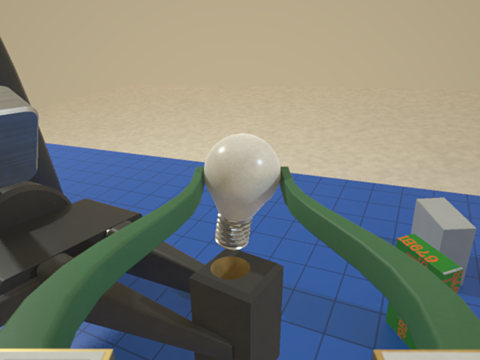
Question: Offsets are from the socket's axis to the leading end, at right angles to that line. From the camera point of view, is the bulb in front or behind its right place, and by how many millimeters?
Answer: Behind, 10.1 mm
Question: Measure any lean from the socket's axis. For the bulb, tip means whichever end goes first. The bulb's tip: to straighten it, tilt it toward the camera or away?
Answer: Toward, by 5.2°.
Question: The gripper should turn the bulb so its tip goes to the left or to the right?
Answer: So the tip goes to the right.
